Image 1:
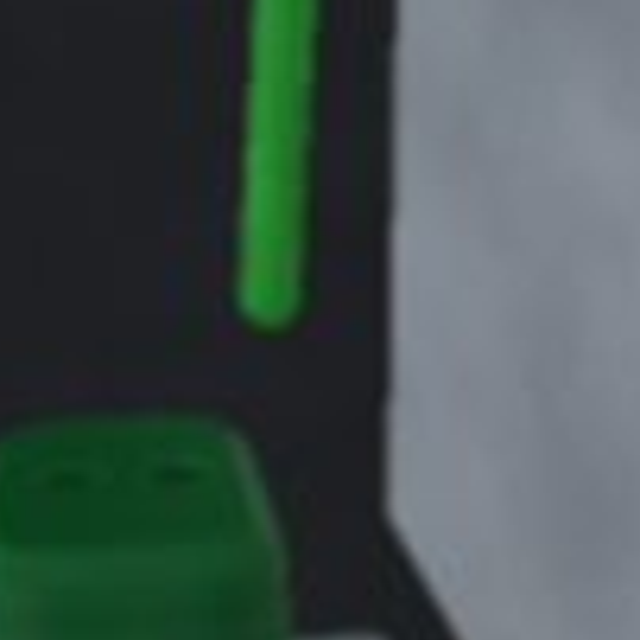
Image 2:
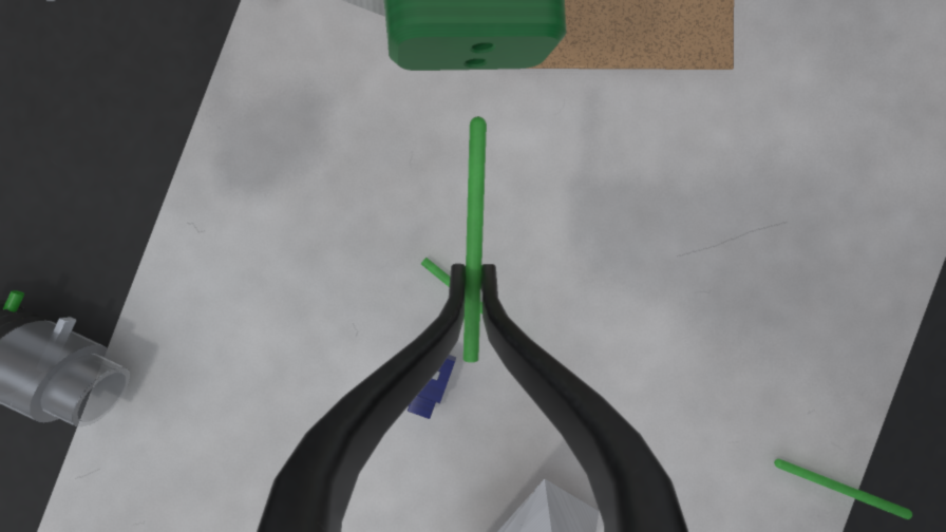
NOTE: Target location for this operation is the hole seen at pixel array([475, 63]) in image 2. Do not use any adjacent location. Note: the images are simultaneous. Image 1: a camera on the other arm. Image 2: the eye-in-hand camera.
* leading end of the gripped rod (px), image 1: [267, 324]
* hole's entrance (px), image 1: [180, 468]
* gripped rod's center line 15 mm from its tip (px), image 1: [276, 148]
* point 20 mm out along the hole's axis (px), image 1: [162, 229]
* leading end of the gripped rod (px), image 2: [478, 116]
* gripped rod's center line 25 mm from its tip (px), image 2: [475, 208]
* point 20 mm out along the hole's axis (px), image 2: [481, 142]
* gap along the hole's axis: 11.3 mm
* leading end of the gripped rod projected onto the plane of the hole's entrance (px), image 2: [475, 74]
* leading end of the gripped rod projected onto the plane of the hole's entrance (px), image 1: [278, 458]
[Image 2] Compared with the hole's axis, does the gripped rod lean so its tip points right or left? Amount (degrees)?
6.4° right
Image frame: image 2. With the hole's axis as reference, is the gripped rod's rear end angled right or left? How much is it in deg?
6.4° left
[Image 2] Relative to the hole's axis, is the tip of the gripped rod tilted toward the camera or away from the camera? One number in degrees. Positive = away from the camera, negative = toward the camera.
-5.6
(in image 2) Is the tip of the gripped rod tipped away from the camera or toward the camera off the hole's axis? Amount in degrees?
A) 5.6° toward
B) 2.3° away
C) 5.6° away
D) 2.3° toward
A
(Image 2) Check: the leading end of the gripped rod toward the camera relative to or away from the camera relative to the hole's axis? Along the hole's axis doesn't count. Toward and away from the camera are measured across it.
away
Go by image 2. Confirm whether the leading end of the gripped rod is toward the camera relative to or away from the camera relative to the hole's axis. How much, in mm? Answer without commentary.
8.5 mm away
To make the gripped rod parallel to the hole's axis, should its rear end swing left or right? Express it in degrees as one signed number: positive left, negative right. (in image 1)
7.1
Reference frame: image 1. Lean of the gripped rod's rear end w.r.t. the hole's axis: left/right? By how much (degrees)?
7.1° right
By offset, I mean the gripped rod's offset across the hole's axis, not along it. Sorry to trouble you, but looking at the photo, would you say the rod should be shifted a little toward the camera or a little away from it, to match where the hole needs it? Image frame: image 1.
toward
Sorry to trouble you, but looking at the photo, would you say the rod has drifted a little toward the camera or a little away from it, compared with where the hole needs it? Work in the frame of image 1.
away
